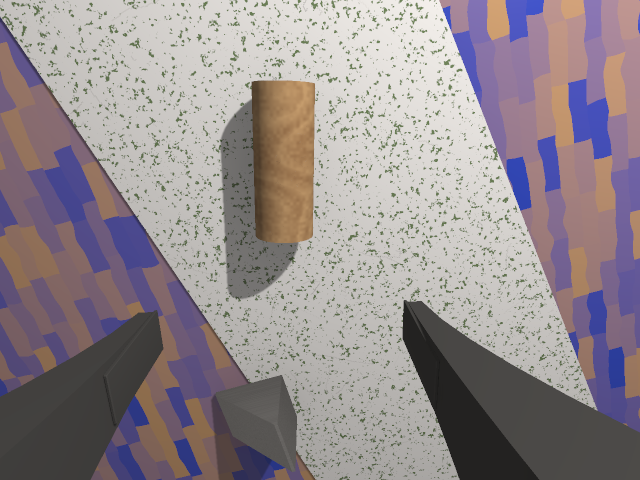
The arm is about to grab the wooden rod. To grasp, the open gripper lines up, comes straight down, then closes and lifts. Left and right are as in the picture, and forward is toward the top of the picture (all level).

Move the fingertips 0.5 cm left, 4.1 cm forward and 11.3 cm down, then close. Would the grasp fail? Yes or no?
No

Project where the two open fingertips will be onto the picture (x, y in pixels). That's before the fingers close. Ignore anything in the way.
(214, 161) and (353, 156)

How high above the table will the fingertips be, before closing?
1.2 cm

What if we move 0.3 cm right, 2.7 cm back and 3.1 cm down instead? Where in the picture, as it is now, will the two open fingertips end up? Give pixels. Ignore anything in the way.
(200, 350) and (387, 342)

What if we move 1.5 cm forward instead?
(155, 284) and (405, 274)
